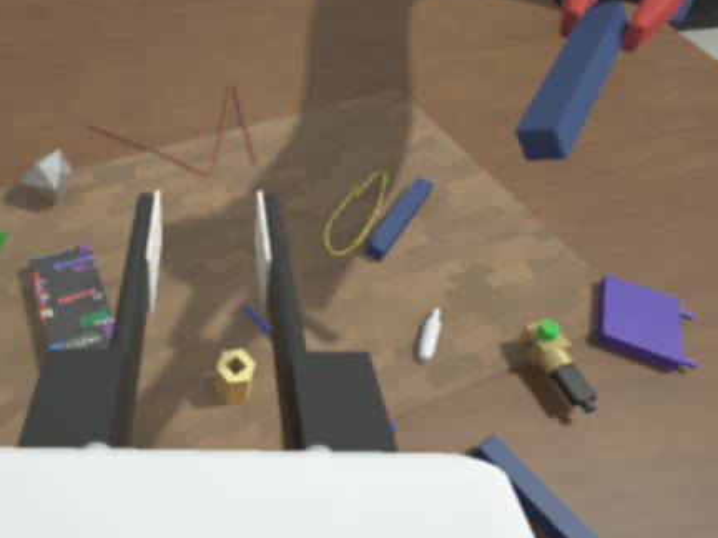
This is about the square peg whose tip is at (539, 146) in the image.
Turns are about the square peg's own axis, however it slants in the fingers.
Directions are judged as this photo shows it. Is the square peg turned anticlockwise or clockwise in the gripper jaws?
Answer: anticlockwise

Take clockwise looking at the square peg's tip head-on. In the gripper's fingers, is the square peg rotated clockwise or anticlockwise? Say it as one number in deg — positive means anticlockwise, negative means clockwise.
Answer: 29.3
